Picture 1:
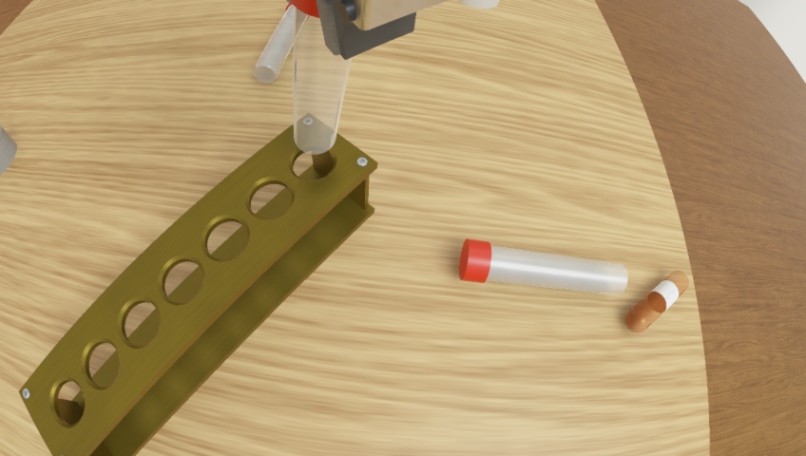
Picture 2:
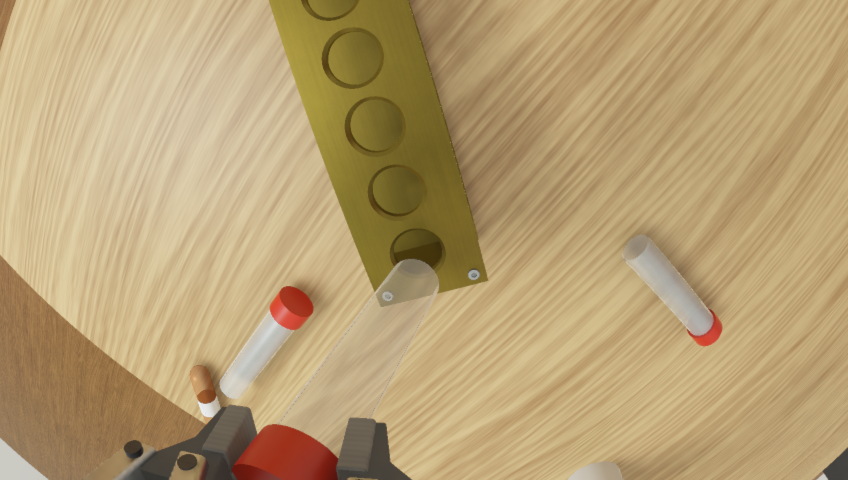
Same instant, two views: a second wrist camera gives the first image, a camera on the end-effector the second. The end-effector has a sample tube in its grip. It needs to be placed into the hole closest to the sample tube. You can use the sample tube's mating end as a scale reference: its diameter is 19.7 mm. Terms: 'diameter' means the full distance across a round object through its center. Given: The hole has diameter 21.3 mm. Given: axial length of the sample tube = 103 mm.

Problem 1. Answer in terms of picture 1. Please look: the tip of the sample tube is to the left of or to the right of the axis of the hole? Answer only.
right
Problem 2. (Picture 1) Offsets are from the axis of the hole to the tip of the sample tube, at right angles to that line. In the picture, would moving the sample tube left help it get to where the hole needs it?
Yes
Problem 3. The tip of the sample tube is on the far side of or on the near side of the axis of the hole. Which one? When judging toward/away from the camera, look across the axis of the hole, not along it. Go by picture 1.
far side
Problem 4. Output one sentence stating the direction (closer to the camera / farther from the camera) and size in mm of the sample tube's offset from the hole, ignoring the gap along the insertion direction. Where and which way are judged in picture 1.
The sample tube is 1 mm farther from the camera.
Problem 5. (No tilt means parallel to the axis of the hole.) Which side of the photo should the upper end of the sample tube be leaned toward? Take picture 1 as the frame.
The left.
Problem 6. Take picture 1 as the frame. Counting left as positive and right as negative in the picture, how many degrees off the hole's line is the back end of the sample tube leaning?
-5°
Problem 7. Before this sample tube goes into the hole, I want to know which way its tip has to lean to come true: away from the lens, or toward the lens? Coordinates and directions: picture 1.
Toward the lens
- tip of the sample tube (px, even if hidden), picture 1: (314, 136)
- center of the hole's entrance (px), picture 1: (312, 161)
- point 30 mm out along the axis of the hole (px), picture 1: (306, 120)
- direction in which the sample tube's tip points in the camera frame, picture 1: [-0.25, 0.24, 0.94]
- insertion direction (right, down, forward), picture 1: [-0.11, 0.45, 0.89]
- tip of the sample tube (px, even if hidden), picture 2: (415, 280)
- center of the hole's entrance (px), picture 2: (417, 254)
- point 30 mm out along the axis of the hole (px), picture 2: (414, 290)
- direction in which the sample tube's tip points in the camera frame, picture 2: [0.27, -0.40, 0.88]
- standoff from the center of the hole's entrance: 18 mm
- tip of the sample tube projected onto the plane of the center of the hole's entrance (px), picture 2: (417, 260)
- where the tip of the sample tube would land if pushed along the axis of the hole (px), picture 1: (317, 158)
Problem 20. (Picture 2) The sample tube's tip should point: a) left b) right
a
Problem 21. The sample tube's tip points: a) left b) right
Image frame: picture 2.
b
